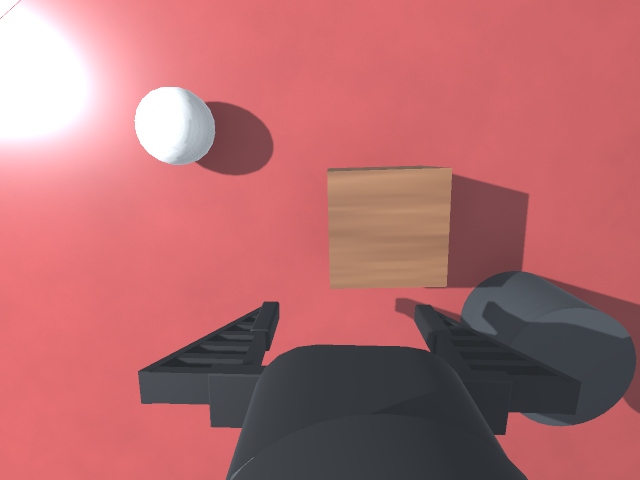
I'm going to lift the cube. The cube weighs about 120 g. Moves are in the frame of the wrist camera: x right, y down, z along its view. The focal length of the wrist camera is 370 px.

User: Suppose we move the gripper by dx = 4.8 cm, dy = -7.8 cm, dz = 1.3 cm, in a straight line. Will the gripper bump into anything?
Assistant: Yes.

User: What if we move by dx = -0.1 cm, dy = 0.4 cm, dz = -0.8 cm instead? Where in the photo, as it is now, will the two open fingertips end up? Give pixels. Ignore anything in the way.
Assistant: (276, 321) and (417, 324)

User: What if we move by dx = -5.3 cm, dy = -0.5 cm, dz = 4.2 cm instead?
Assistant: (198, 288) and (306, 290)
